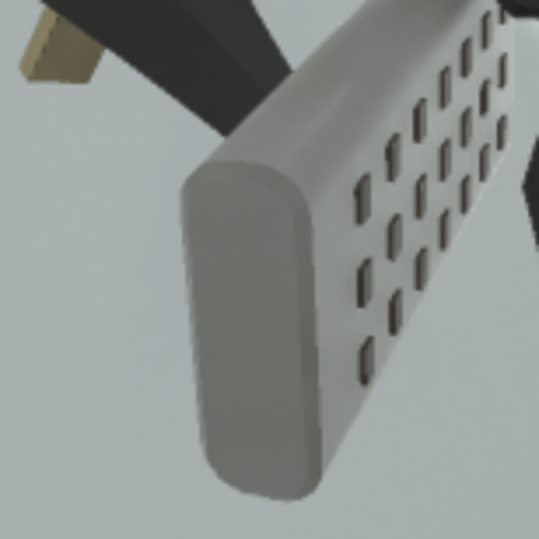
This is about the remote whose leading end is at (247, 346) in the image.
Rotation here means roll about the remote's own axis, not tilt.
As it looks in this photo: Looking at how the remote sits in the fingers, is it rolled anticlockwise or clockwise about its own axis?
anticlockwise

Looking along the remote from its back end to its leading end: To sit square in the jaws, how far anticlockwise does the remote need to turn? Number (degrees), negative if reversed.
32
